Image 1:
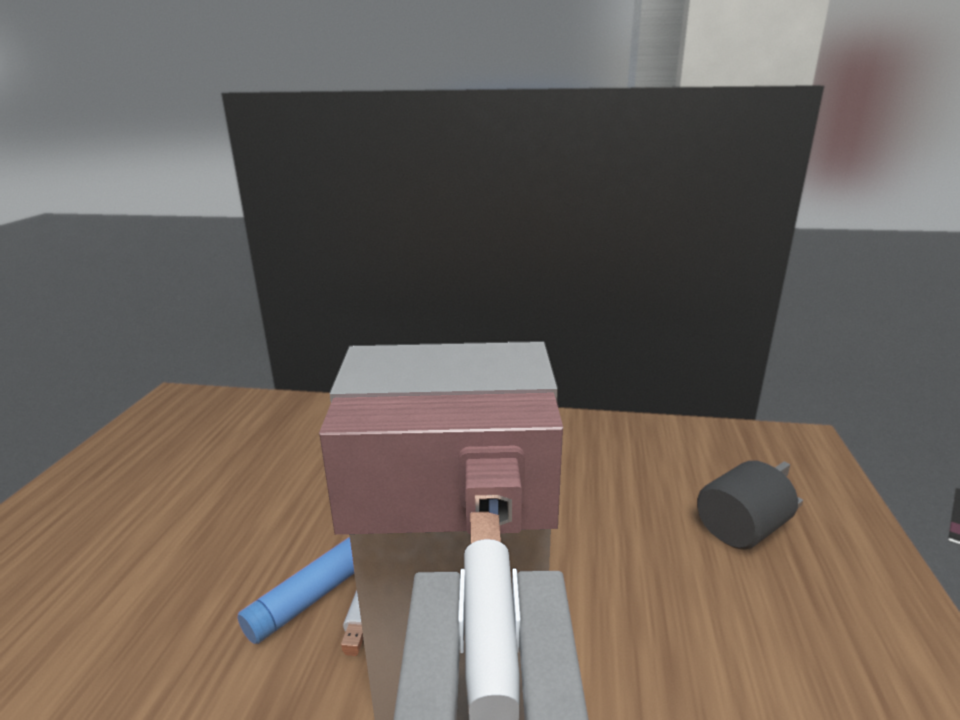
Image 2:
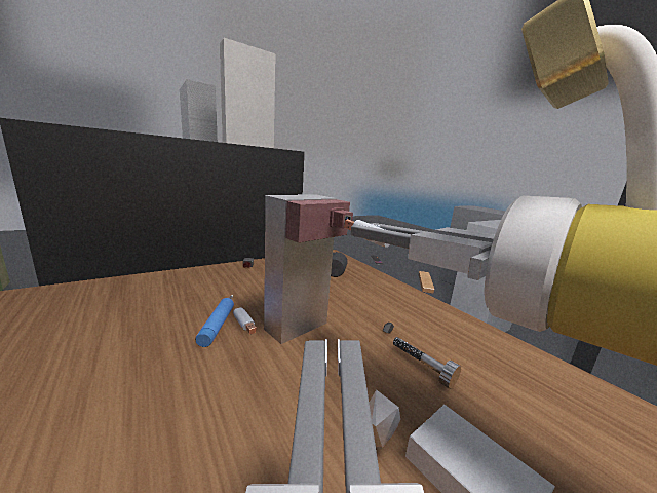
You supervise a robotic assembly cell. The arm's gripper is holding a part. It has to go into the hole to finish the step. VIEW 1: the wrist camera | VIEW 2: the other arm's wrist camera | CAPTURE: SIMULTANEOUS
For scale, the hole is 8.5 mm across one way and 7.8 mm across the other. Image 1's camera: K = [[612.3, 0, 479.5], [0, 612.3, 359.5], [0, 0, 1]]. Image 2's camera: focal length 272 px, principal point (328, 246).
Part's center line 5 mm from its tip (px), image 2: (350, 224)
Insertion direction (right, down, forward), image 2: [-0.69, -0.25, 0.68]
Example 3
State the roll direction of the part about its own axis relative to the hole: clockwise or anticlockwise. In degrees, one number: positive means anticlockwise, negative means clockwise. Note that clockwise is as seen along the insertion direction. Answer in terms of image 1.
0.0
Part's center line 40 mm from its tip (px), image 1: (491, 666)
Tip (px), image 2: (346, 223)
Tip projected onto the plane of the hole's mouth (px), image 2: (345, 222)
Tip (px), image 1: (484, 522)
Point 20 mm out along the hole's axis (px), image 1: (497, 566)
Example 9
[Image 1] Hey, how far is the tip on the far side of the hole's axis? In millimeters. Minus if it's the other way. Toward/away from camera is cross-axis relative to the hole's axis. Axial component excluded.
+2
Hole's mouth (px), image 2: (347, 220)
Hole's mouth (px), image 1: (493, 510)
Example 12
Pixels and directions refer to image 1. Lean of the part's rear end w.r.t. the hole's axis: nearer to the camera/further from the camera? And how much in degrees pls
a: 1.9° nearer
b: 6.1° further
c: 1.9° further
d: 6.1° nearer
b
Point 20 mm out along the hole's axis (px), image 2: (363, 224)
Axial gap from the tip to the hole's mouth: 2 mm
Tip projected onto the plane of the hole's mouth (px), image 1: (484, 518)
